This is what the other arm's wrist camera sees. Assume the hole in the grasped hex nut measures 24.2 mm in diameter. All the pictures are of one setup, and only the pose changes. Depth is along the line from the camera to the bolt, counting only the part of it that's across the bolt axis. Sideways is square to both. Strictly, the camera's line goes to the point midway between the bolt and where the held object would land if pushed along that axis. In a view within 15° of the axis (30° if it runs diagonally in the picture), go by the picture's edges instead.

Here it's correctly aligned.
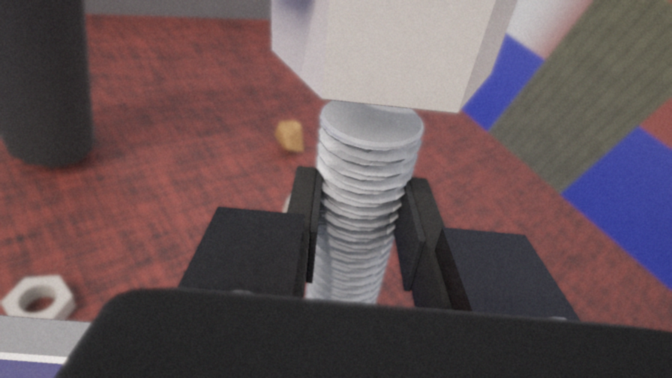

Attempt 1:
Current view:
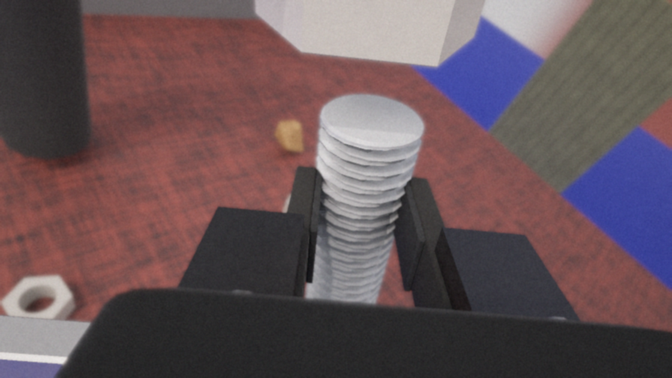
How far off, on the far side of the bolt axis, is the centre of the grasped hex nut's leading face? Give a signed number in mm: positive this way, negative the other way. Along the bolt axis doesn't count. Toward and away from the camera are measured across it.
+4

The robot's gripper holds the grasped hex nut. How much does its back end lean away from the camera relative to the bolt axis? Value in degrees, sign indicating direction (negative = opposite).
0

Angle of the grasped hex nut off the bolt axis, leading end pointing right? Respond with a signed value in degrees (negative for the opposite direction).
0
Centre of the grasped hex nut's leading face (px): (365, 26)
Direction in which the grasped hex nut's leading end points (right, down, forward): [-0.09, 0.77, 0.64]
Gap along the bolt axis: 17 mm

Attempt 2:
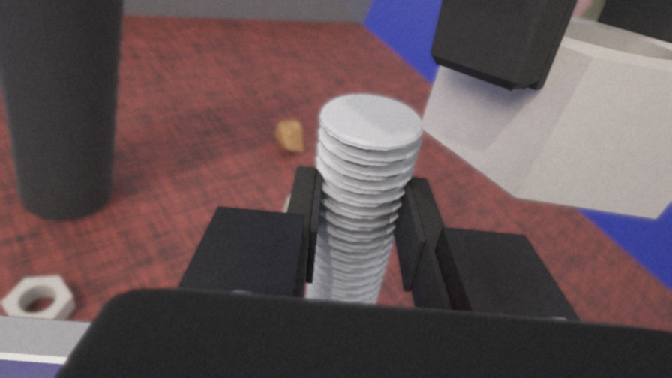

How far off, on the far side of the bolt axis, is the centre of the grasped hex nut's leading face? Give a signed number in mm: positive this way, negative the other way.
-3

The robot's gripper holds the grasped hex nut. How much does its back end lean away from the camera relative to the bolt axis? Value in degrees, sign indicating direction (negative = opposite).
+5

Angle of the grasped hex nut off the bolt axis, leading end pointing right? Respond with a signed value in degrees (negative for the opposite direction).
-2
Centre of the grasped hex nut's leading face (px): (532, 146)
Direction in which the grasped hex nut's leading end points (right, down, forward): [-0.16, 0.80, 0.58]
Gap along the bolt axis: 4 mm

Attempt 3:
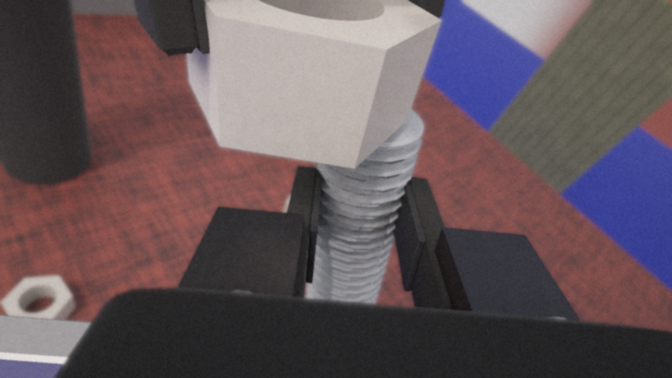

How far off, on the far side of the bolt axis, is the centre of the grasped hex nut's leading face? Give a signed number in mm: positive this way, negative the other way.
-5

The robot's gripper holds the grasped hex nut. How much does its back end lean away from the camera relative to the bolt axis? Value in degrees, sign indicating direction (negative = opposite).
-2

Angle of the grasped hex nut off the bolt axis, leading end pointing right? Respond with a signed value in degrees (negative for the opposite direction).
-5
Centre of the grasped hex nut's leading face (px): (300, 103)
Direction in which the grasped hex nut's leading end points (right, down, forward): [-0.18, 0.73, 0.66]
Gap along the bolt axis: 4 mm

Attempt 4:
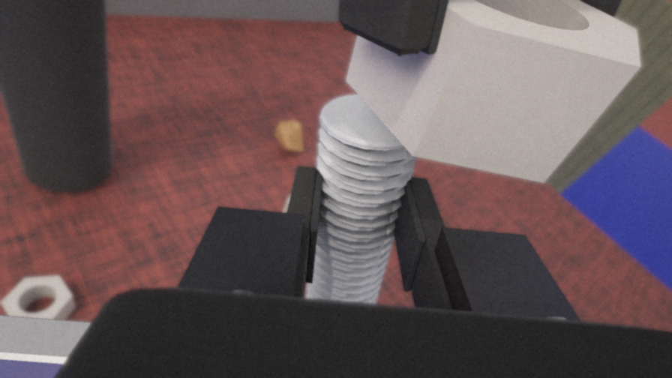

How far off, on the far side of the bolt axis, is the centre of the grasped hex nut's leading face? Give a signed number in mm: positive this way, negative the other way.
-4

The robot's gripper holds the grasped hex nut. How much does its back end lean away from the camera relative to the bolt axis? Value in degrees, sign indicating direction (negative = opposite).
-3

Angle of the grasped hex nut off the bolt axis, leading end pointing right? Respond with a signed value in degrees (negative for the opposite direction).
-8
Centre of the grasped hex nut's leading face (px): (456, 106)
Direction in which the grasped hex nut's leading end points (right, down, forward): [-0.21, 0.69, 0.69]
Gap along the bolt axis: 8 mm

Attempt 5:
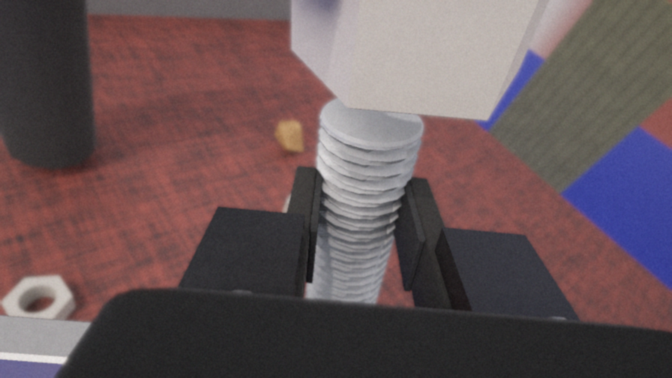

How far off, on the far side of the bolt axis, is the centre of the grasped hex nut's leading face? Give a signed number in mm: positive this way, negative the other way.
-2

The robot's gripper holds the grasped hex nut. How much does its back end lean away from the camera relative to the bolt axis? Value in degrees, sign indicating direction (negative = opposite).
-4

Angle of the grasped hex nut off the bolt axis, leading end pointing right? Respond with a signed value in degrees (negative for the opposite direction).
0
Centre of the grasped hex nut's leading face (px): (405, 61)
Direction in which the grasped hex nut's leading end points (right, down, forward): [-0.08, 0.71, 0.70]
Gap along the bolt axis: 13 mm

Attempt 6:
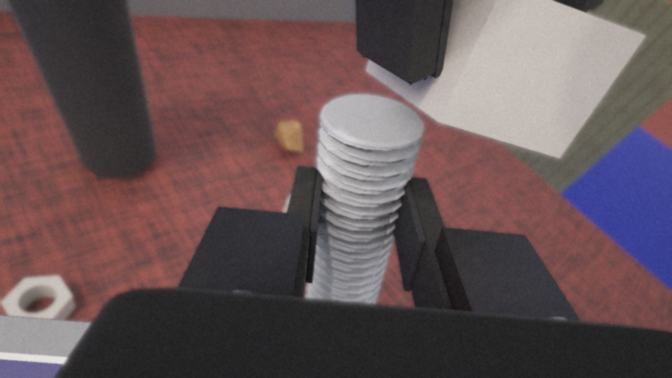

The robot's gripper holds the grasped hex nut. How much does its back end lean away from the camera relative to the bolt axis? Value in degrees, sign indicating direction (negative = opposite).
+10

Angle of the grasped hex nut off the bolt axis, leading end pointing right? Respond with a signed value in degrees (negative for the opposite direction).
-9
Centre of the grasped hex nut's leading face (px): (466, 102)
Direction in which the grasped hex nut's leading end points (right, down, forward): [-0.29, 0.80, 0.52]
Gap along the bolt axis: 7 mm

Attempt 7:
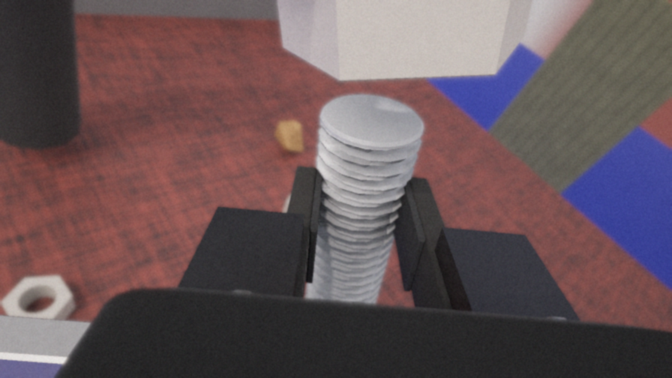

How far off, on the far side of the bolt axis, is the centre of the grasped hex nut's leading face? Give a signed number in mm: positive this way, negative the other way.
-3

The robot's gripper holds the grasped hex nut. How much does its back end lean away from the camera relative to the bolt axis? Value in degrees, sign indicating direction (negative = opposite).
+2

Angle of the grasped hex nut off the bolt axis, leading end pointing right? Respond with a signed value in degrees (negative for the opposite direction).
+9
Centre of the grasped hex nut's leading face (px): (401, 43)
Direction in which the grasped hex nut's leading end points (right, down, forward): [0.05, 0.80, 0.59]
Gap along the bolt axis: 17 mm
